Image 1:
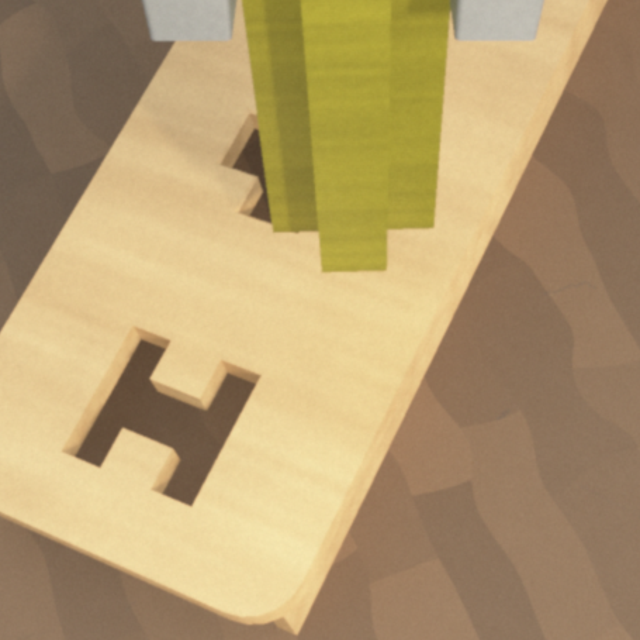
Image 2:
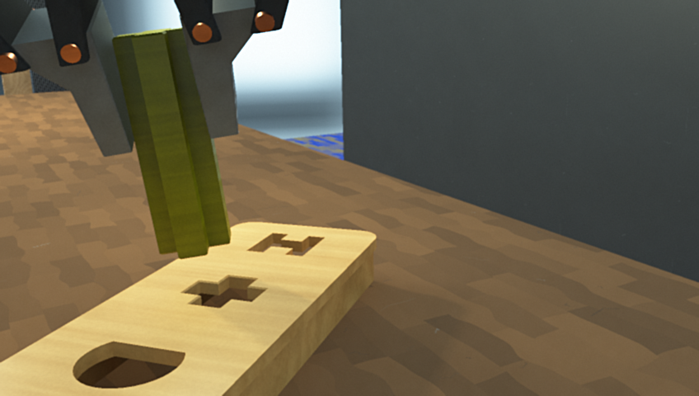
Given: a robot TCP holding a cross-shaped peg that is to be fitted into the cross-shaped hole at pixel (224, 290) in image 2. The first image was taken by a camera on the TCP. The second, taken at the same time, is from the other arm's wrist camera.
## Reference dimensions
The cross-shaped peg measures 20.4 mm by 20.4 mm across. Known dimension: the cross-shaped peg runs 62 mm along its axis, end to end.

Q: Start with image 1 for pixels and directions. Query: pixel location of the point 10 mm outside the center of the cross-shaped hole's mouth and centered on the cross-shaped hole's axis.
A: (288, 112)
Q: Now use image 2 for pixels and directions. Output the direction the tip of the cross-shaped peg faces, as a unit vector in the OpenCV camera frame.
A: [0.12, 0.94, 0.31]
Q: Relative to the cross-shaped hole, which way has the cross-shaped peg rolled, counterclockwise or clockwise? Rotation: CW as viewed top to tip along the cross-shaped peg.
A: Counterclockwise
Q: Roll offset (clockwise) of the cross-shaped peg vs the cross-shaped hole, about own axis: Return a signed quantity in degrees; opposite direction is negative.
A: -27
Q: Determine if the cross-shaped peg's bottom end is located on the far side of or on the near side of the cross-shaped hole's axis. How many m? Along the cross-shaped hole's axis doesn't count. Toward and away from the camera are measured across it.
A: 0.0155 m to the far side
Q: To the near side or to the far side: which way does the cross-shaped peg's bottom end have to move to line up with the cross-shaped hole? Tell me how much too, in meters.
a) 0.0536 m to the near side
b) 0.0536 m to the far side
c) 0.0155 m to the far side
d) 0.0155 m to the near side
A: d
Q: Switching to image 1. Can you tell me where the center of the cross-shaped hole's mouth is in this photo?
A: (301, 158)
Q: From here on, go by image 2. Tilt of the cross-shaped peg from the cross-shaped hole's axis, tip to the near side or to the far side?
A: Far side
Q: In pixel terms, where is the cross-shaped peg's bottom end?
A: (196, 245)
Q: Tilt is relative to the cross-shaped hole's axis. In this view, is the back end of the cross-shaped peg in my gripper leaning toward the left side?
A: Yes
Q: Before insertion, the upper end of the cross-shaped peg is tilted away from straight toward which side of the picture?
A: Left
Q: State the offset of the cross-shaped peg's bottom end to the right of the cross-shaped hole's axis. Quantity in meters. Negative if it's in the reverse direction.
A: -0.0067
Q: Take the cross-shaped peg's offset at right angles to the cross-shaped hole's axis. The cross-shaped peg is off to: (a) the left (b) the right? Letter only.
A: a
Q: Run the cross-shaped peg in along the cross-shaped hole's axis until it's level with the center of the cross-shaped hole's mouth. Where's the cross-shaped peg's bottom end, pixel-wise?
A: (199, 273)
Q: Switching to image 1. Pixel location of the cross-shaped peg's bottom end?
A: (353, 206)
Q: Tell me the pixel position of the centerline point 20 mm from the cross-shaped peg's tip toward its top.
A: (349, 97)
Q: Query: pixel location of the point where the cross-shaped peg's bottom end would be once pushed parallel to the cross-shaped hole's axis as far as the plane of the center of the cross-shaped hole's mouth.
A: (361, 244)
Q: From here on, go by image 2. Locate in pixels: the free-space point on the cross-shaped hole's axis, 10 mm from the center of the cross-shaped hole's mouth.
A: (221, 256)
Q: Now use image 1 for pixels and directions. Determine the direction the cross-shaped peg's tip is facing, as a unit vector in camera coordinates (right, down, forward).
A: [0.03, 0.38, 0.93]
